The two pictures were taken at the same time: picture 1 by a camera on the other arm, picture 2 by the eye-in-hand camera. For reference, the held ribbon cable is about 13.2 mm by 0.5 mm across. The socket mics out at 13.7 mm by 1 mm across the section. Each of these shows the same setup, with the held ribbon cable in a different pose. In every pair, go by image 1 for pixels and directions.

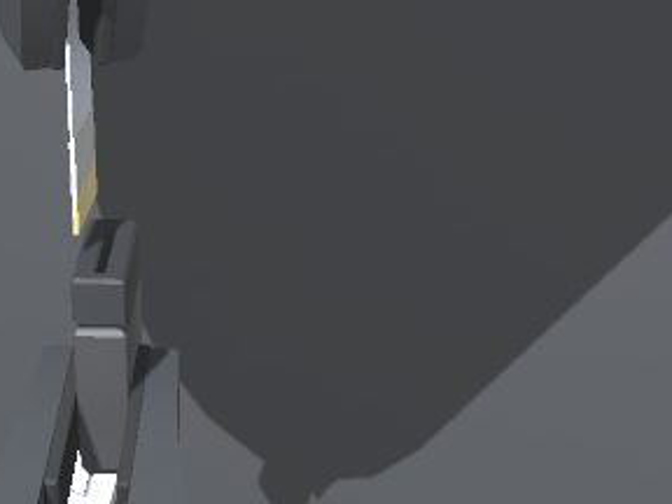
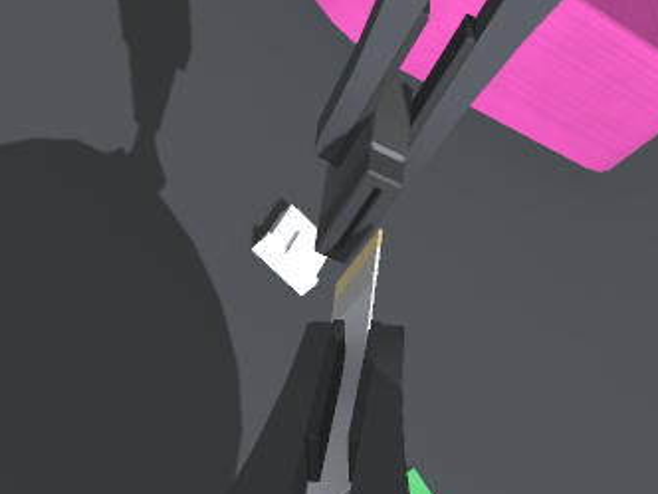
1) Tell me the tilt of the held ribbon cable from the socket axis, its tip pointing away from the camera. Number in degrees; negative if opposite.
0
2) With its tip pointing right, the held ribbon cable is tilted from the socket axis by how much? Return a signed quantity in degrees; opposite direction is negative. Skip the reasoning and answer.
0
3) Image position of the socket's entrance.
x=106, y=247
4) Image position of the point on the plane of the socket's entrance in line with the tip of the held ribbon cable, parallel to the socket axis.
x=86, y=233
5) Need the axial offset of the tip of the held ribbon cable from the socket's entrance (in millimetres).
2.3 mm

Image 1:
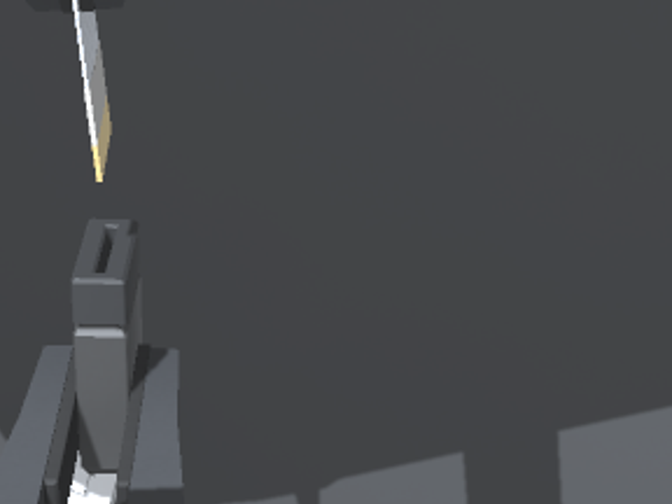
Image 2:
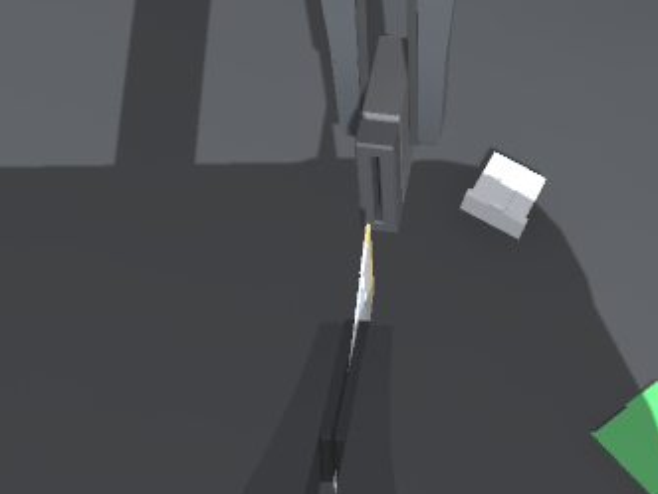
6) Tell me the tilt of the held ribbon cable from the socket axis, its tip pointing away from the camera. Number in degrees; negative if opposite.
6
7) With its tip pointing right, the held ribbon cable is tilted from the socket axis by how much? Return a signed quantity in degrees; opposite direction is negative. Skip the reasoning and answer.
5
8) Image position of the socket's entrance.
x=106, y=247
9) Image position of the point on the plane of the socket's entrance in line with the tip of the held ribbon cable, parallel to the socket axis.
x=107, y=233
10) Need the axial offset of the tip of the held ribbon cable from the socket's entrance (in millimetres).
8.9 mm

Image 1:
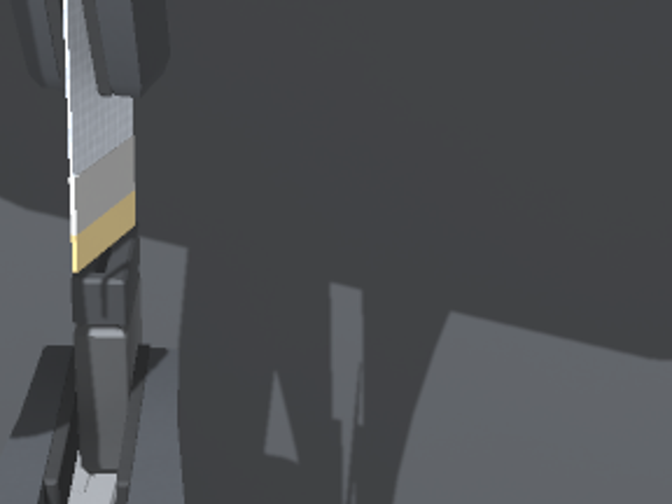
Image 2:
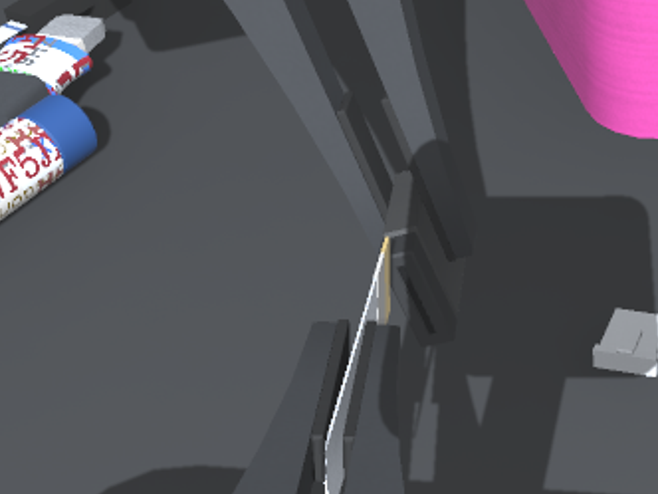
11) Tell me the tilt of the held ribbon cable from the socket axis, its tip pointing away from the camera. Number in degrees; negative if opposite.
3
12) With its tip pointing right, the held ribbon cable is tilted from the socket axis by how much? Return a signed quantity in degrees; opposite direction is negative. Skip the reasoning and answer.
-1
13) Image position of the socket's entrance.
x=106, y=247
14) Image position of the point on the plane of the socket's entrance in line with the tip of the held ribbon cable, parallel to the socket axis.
x=106, y=278
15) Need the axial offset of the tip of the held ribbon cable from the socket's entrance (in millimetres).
3.4 mm

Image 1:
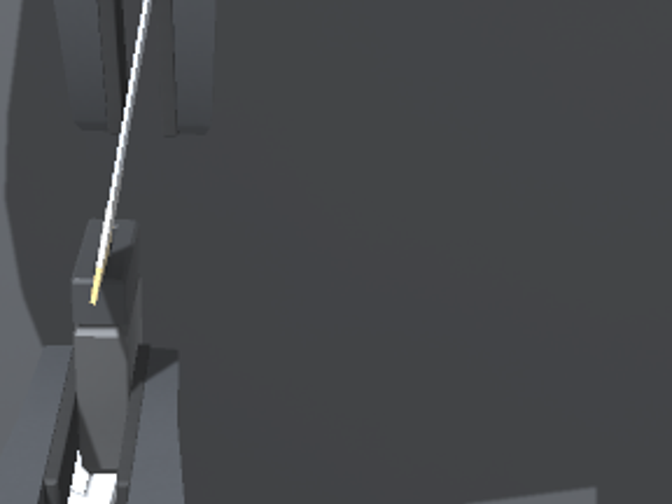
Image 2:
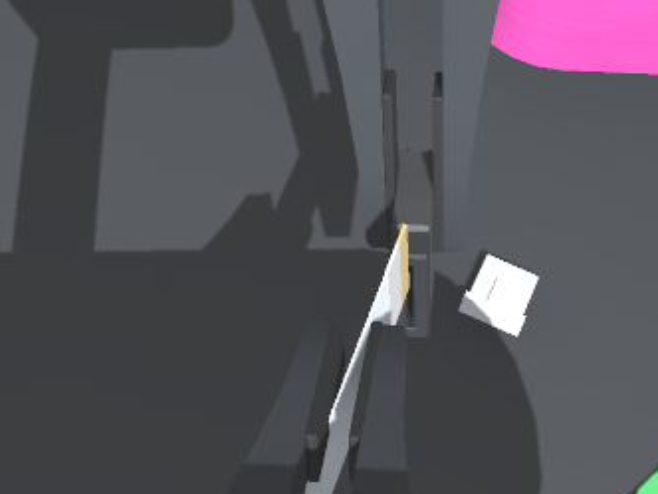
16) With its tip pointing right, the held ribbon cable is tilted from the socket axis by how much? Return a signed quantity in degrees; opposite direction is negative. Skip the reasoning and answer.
-11
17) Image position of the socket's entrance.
x=106, y=247
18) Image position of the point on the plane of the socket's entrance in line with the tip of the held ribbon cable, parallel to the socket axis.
x=99, y=281
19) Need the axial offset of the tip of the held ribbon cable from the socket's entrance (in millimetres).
0.2 mm

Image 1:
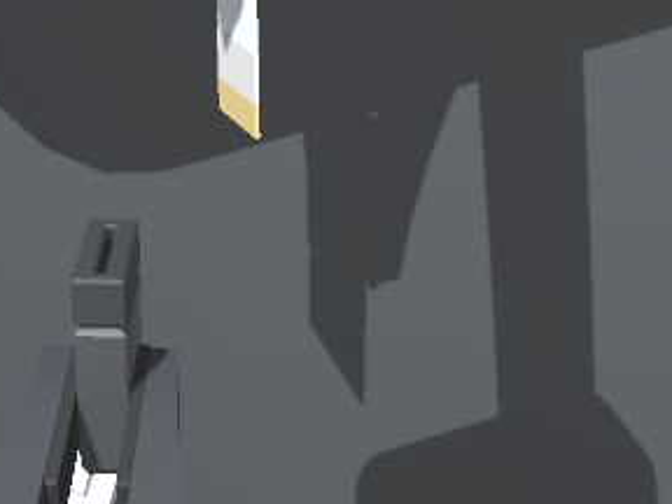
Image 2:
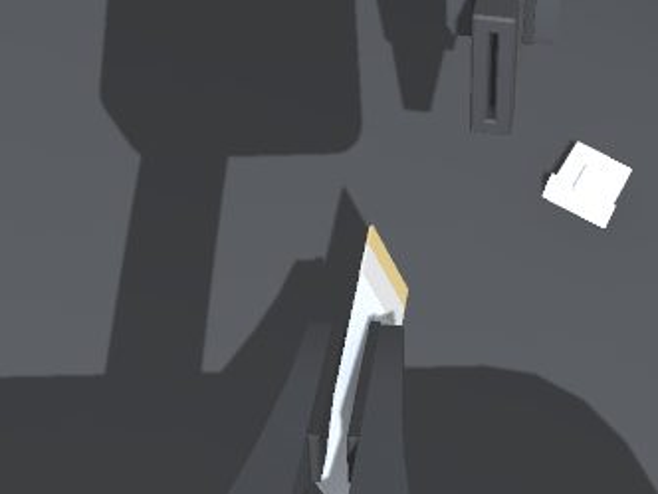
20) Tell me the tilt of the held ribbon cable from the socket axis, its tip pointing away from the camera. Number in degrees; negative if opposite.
0
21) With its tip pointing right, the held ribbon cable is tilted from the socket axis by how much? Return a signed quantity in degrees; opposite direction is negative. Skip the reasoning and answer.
1
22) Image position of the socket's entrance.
x=106, y=247
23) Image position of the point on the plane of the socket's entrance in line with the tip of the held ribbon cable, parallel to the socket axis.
x=238, y=164
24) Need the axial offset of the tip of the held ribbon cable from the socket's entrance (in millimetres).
5.3 mm

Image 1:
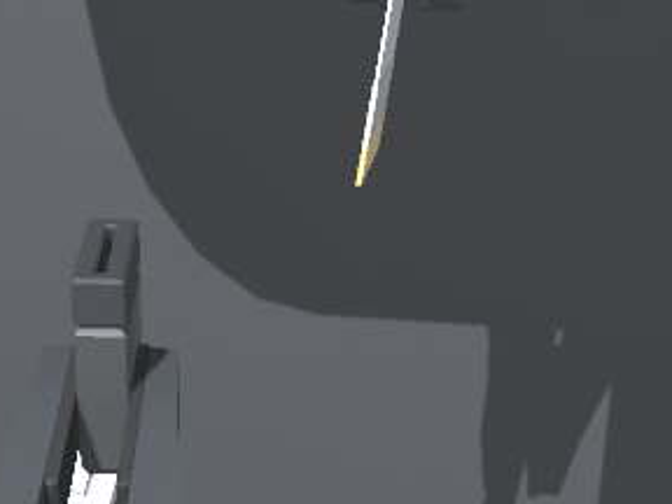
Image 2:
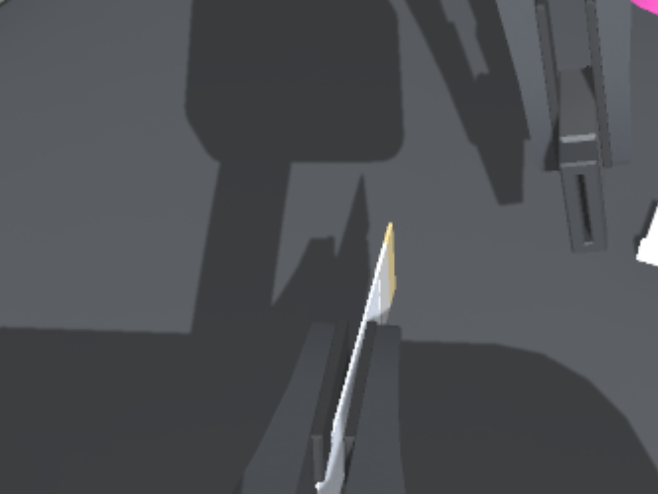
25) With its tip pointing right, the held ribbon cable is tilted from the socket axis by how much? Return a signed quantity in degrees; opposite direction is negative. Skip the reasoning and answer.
-7
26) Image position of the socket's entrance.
x=106, y=247
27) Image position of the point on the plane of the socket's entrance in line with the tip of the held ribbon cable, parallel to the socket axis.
x=362, y=274
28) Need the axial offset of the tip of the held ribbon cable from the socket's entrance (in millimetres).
12.0 mm
